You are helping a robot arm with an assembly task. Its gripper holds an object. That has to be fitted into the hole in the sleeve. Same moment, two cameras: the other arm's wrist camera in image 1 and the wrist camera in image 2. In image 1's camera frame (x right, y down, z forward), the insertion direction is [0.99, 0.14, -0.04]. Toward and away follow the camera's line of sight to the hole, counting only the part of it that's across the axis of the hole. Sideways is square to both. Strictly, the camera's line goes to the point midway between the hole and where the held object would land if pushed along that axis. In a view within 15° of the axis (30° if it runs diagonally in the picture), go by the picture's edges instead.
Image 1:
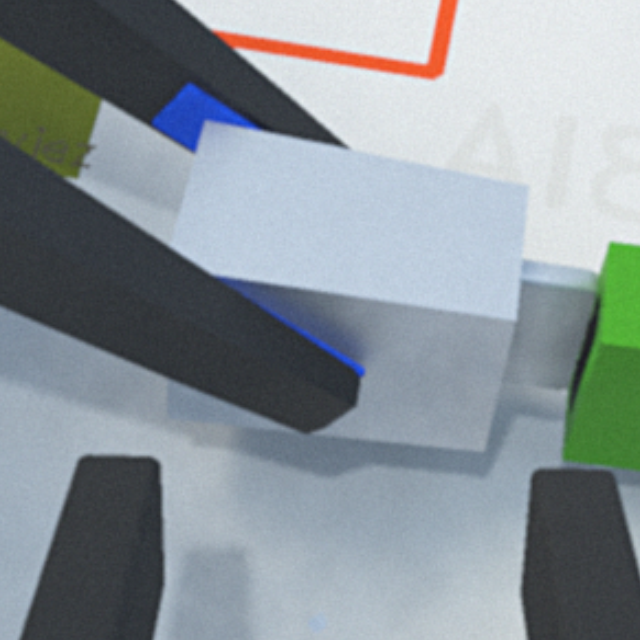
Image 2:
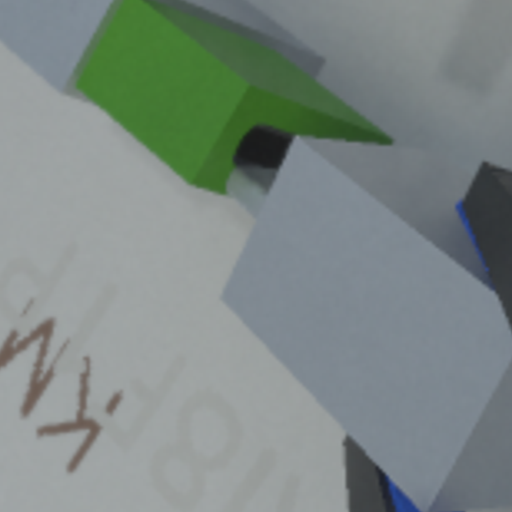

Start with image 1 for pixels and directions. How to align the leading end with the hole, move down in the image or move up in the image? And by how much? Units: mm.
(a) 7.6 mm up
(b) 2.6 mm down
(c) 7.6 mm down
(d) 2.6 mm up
b

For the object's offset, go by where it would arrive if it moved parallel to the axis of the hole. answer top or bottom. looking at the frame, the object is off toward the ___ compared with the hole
top

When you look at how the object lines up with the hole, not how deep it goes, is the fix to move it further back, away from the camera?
No

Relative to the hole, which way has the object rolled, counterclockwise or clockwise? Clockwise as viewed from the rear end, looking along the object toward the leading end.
Counterclockwise

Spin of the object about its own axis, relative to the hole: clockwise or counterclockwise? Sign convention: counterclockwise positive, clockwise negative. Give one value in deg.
10
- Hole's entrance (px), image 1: (584, 356)
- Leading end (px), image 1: (582, 332)
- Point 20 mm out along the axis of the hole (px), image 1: (406, 332)
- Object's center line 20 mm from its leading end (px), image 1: (405, 306)
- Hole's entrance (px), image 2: (296, 161)
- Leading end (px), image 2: (284, 183)
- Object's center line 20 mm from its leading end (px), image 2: (397, 279)
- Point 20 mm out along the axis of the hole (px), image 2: (413, 255)
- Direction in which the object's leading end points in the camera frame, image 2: [-0.59, -0.57, 0.57]
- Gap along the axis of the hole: 0.5 mm
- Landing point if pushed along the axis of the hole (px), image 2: (281, 180)
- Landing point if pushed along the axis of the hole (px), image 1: (586, 333)

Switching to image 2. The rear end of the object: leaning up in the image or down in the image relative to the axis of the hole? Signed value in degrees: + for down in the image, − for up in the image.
1
